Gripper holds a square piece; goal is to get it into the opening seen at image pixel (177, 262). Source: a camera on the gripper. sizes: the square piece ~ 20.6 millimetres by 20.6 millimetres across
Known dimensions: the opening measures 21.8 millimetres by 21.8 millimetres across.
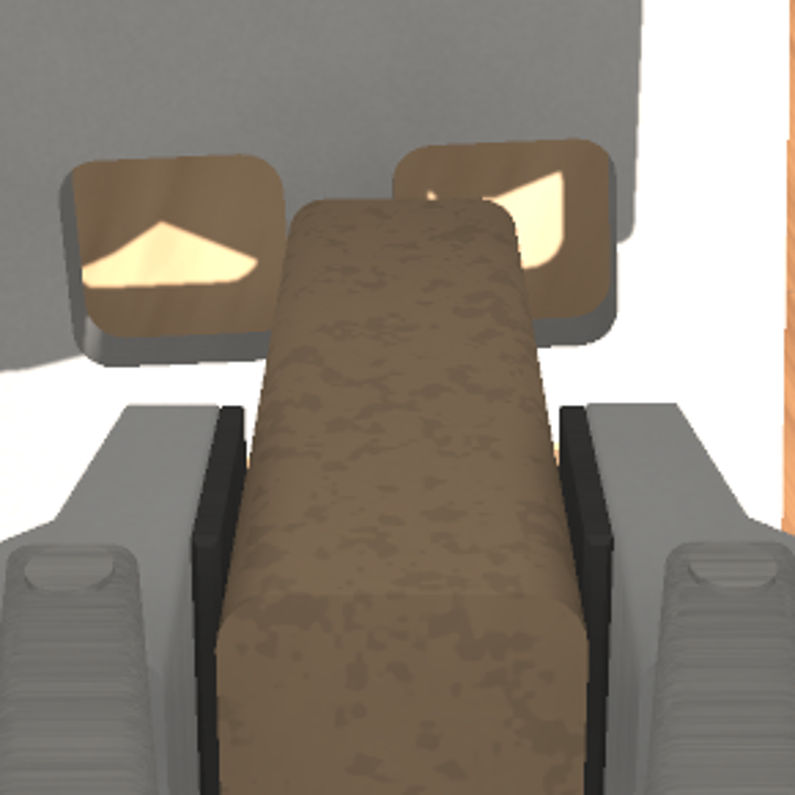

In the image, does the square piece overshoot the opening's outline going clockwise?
Yes.
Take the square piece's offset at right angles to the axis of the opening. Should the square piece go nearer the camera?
No
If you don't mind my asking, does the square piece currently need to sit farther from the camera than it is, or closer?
farther
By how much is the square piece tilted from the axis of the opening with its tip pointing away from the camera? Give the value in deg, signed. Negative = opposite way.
0.2
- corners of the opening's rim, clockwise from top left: (54, 162), (281, 152), (295, 359), (76, 369)
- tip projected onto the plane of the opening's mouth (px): (402, 256)
